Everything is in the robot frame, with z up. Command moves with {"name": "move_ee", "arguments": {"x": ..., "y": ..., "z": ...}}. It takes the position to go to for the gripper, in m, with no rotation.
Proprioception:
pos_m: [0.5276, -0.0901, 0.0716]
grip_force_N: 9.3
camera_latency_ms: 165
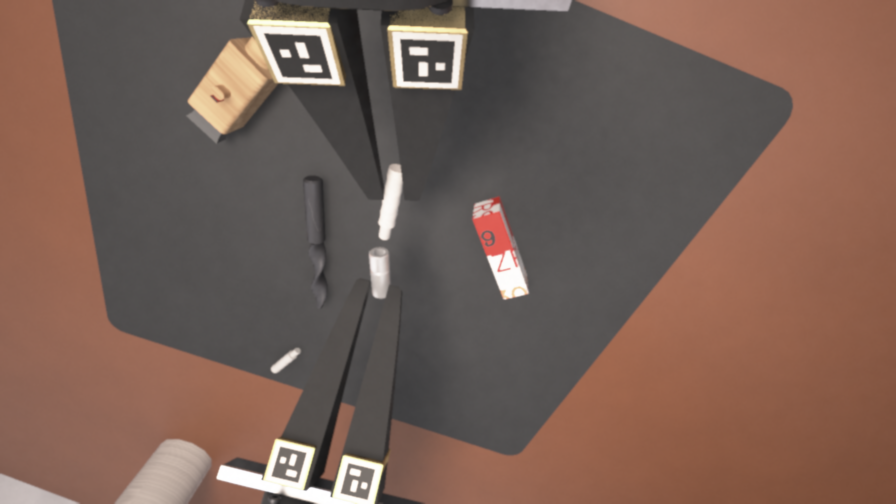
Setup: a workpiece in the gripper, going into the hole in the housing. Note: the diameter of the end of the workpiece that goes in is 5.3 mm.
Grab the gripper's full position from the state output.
[0.5276, -0.0901, 0.0716]
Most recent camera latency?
165 ms
